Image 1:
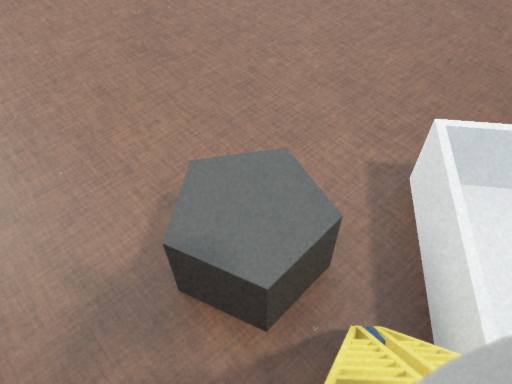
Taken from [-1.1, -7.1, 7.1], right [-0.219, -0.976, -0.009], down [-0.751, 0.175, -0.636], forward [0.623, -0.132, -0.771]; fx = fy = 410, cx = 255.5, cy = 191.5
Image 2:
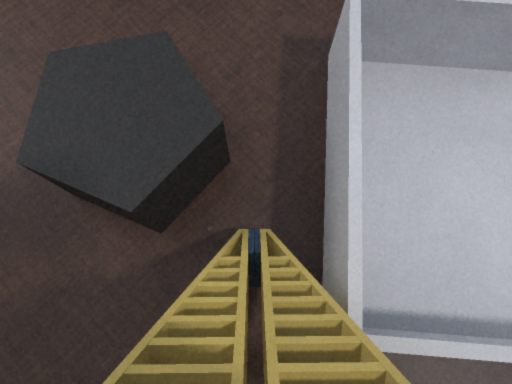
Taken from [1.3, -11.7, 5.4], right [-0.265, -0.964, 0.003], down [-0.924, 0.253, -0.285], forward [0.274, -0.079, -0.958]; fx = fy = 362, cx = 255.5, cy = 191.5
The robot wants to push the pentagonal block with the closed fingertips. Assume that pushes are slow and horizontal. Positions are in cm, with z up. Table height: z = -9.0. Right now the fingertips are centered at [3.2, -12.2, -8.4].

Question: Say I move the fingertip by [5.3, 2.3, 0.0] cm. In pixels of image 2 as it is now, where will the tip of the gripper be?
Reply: [168, 136]

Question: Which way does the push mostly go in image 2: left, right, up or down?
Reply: up

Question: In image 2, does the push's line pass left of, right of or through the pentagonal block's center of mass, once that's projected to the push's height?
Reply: Right of it

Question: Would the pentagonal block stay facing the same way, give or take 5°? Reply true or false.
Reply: false

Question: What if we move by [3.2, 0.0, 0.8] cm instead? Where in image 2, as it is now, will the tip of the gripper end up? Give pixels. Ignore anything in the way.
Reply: [232, 163]
